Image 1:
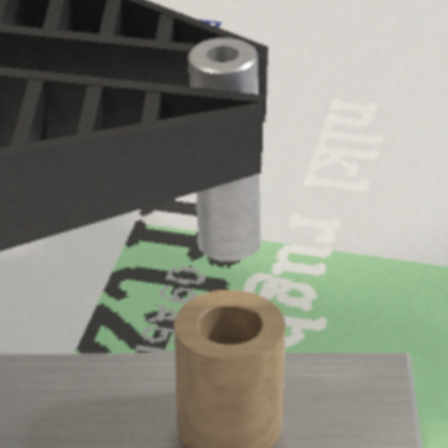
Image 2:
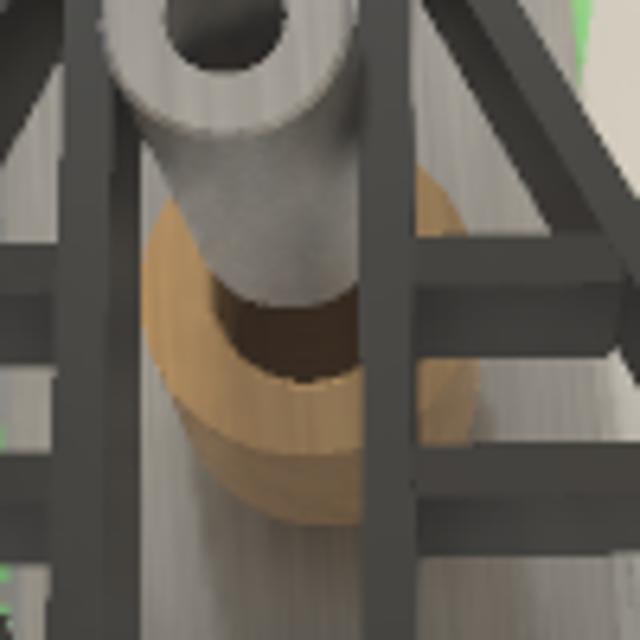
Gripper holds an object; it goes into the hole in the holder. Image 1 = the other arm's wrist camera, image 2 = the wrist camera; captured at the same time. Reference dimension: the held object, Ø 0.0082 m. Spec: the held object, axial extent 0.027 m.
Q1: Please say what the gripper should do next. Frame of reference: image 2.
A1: Tilt the object's tail end 2.1 degrees toward the top of the picture, pivoting on its tip. Then slide it straight in.

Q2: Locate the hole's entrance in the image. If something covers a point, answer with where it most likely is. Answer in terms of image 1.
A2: [229, 323]

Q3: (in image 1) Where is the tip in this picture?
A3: [229, 242]

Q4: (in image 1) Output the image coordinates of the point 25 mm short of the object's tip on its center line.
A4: [223, 71]

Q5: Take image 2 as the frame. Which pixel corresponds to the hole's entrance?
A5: [308, 288]

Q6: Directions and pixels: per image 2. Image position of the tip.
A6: [291, 208]

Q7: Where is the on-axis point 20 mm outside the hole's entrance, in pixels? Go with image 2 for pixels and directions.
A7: [279, 163]

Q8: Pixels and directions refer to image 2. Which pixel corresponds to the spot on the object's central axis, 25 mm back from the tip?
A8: [232, 35]

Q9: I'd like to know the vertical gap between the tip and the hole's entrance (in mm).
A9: 13.5 mm

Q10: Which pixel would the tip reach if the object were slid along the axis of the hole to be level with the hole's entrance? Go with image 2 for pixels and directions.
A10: [309, 289]

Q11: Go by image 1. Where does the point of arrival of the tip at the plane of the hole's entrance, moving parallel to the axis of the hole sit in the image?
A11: [229, 324]
